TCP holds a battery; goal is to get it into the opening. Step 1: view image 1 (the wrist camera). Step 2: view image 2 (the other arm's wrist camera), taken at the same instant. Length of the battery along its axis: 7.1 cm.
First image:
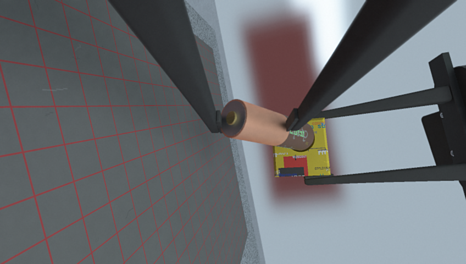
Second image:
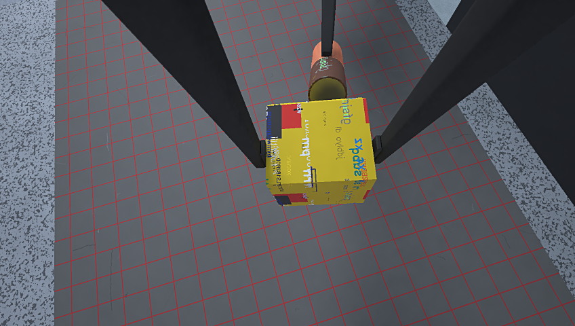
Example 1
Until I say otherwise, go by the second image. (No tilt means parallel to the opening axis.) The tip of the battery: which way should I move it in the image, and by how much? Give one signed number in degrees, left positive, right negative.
-2°
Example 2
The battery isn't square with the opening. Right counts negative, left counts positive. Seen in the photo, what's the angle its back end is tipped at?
-2°
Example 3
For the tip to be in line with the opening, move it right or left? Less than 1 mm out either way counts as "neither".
neither
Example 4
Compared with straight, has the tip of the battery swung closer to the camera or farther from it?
closer
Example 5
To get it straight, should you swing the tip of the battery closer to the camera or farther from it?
farther
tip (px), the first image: (300, 136)
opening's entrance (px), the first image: (300, 138)
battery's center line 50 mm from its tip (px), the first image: (256, 124)
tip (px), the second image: (327, 95)
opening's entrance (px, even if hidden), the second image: (330, 119)
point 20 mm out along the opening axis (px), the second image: (327, 86)
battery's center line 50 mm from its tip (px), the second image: (327, 63)
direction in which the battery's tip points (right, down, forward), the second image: [-0.11, 0.61, -0.79]
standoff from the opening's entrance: 15 mm
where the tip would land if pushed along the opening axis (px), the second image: (329, 119)
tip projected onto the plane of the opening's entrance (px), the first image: (300, 138)
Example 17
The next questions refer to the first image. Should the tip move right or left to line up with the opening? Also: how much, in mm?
0 mm
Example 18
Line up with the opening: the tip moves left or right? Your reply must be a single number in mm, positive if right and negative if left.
0
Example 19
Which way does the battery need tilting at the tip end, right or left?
Left
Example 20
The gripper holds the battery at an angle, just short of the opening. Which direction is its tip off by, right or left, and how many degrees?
Right, 32 degrees
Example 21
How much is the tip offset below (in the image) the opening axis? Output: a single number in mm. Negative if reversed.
0
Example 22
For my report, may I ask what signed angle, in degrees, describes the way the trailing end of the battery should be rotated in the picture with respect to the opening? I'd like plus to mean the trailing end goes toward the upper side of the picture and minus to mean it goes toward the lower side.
-2°
